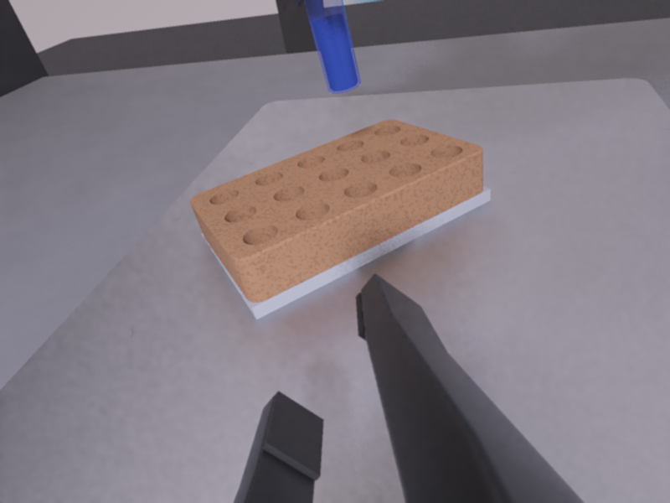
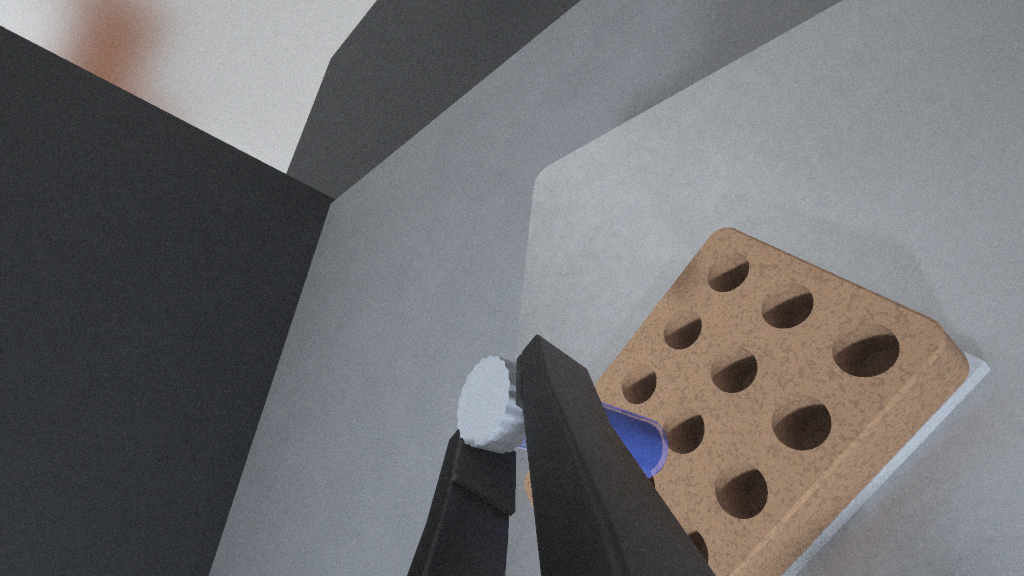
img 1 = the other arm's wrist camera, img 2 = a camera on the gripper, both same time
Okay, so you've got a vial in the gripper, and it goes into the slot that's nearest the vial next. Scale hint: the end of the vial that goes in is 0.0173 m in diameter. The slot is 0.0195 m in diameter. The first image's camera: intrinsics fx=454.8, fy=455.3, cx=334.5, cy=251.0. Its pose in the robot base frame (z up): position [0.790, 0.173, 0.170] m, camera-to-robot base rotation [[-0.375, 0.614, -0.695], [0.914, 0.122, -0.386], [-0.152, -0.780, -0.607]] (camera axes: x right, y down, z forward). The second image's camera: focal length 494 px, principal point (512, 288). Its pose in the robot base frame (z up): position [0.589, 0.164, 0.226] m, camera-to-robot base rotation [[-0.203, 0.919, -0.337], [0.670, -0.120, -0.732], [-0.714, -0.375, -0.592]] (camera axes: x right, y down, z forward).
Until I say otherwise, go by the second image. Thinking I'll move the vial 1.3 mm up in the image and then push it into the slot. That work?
Not yet. That move goes the wrong way. Swing the vial's rear end 3° up in the image and 2° towards the camera, pivoting on its leading end. Move the vial 1.3 mm down in the image. Then slide it straight in.
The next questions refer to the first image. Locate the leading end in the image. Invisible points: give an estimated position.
(344, 87)
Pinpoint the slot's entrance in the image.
(360, 189)
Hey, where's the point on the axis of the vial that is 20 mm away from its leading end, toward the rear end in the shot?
(334, 47)
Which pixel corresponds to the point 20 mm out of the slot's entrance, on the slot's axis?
(354, 157)
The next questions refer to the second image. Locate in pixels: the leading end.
(646, 448)
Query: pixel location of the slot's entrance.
(740, 489)
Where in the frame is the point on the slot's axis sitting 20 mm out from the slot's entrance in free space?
(710, 478)
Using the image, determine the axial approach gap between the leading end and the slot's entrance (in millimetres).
57.9
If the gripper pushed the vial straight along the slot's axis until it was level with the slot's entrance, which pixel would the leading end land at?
(743, 486)
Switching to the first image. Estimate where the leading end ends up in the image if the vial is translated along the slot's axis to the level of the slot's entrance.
(362, 188)
